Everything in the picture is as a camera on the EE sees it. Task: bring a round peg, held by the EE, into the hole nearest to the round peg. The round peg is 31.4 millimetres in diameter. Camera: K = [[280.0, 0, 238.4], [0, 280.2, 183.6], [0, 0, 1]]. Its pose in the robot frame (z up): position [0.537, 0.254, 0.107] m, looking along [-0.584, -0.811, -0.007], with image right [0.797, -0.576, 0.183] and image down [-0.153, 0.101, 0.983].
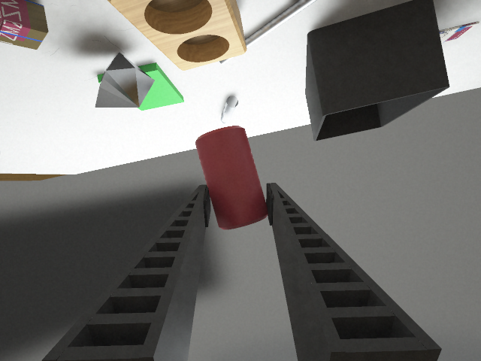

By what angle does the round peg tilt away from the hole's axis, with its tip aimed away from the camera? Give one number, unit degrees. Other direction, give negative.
0
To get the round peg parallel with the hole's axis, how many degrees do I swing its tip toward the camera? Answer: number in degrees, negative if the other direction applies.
0
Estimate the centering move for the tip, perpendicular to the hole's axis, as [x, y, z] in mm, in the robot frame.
[0.7, 1.0, 0.0]
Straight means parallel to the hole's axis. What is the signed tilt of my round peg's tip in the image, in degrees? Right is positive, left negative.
-5°
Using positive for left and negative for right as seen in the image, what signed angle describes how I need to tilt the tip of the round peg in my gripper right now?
-5°
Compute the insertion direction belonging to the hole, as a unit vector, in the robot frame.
[0.00, 0.00, -1.00]
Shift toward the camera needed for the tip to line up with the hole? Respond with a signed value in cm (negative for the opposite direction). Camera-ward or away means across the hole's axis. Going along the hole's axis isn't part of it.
0.12
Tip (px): [219, 133]
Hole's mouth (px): [203, 49]
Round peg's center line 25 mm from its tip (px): [230, 173]
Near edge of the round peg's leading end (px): [218, 128]
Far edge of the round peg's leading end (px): [219, 137]
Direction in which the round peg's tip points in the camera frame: [-0.27, -0.96, 0.00]
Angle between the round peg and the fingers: 67°
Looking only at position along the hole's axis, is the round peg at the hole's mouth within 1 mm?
No
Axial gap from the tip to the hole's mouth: 5.09 cm
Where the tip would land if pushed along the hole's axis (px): [203, 50]
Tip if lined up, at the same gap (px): [219, 132]
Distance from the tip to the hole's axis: 0.12 cm
